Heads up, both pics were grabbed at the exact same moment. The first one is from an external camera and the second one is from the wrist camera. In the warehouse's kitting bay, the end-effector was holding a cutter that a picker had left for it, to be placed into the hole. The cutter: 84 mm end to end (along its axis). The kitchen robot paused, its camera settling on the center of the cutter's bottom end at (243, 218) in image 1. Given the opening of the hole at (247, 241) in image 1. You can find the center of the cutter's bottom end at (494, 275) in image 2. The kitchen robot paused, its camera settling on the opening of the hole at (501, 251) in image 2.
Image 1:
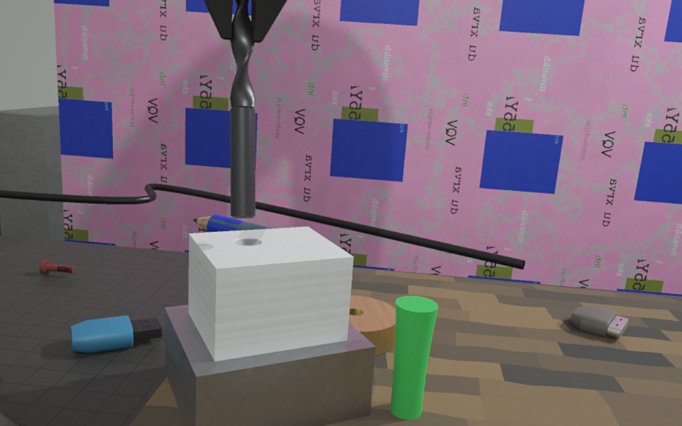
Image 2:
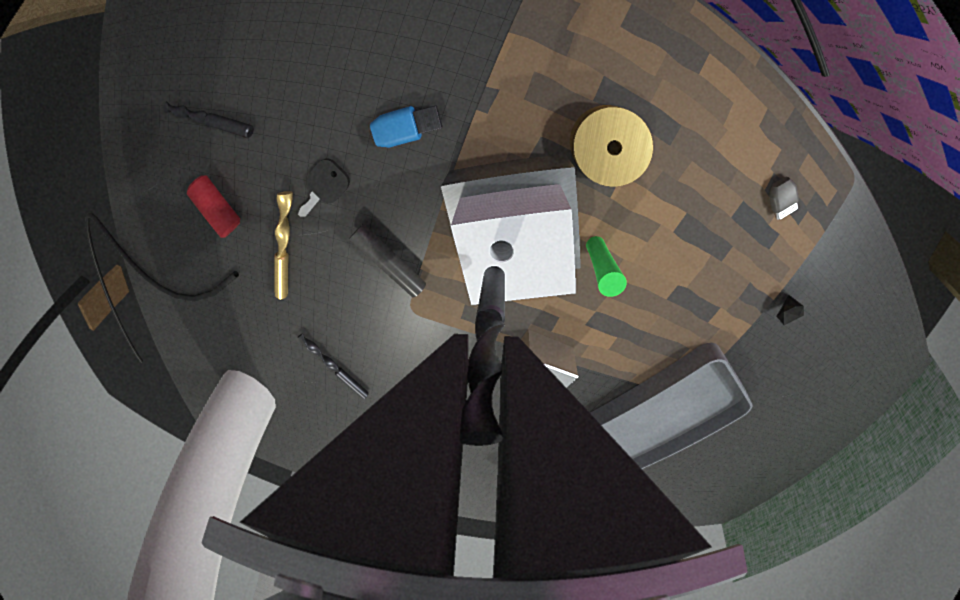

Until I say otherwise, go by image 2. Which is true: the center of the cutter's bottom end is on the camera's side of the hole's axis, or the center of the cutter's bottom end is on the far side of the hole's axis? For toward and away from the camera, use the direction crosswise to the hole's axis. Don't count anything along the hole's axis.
Far side
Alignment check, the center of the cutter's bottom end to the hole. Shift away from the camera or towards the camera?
Towards
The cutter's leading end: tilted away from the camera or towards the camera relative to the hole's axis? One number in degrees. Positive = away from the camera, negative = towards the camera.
14
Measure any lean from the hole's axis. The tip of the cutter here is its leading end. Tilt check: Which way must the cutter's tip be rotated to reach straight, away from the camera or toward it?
The tip must be rotated 14° toward the camera.
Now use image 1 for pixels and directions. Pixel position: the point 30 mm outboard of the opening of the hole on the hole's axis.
(250, 157)
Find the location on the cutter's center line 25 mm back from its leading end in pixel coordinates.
(242, 144)
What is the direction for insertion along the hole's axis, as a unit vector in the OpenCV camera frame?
[-0.07, 0.97, 0.23]
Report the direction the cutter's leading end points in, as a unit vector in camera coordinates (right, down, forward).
[0.00, 1.00, 0.00]
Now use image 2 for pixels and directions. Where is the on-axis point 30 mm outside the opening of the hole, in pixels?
(500, 295)
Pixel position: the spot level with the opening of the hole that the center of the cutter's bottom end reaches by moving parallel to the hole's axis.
(495, 262)
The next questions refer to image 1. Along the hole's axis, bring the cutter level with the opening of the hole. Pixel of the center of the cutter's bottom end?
(242, 246)
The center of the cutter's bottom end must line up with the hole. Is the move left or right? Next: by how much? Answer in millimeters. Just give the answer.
2 mm right
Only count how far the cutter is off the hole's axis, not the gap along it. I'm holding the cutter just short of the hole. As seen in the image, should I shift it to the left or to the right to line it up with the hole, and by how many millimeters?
To the right, 2 mm
